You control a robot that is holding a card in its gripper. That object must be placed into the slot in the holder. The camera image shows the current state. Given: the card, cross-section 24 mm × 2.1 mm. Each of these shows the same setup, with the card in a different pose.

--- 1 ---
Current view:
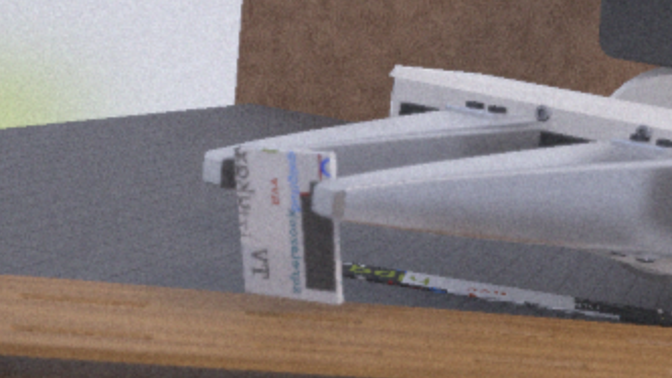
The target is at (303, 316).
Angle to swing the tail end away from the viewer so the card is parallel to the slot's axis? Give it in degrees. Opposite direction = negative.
2
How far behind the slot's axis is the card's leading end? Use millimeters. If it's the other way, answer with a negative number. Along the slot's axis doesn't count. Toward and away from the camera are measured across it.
0
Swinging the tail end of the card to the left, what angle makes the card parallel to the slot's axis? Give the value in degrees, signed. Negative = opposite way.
-9
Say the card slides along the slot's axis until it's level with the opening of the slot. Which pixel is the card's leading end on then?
(291, 315)
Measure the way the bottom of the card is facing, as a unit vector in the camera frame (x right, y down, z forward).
[0.00, 0.92, 0.40]

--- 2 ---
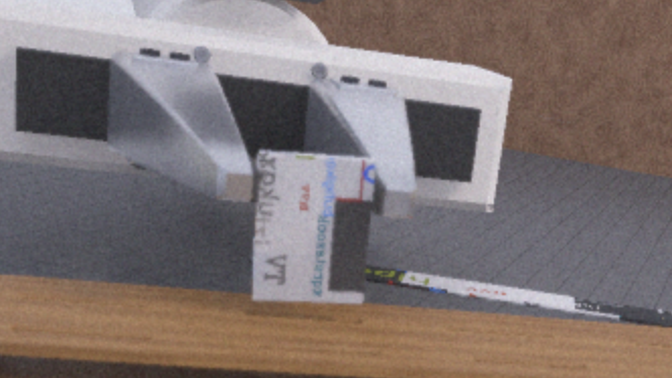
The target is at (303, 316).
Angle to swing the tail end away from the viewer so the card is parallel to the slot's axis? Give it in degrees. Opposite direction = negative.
7
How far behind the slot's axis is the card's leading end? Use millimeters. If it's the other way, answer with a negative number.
-2
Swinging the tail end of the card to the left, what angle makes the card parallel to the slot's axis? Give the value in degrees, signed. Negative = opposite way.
-1
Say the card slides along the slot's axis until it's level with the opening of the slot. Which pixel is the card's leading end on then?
(305, 319)
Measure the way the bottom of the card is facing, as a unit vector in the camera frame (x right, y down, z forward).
[-0.14, 0.88, 0.45]

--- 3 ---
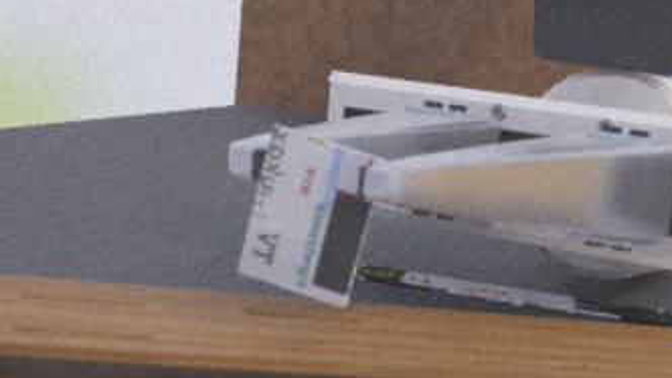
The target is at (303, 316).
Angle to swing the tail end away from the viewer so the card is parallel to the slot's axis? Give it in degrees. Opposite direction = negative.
0
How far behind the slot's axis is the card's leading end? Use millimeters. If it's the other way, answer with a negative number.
-8
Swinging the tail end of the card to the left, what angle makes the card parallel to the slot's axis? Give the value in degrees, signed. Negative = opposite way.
9
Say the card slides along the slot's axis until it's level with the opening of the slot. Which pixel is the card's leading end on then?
(288, 324)
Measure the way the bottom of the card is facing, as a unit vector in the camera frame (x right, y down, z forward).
[-0.30, 0.90, 0.31]

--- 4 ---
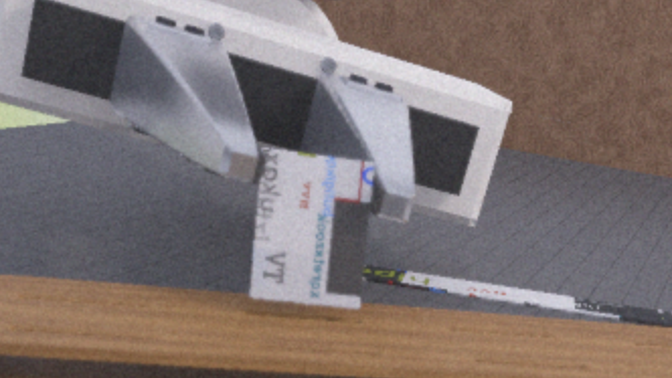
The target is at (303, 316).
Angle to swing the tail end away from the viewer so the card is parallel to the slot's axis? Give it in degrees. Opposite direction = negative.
-10
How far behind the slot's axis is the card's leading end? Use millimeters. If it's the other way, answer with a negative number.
0
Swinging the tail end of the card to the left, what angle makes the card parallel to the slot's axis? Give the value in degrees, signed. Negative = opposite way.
0
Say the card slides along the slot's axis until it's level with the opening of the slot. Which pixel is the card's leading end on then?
(303, 316)
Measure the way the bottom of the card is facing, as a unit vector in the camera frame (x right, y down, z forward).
[-0.12, 0.97, 0.19]
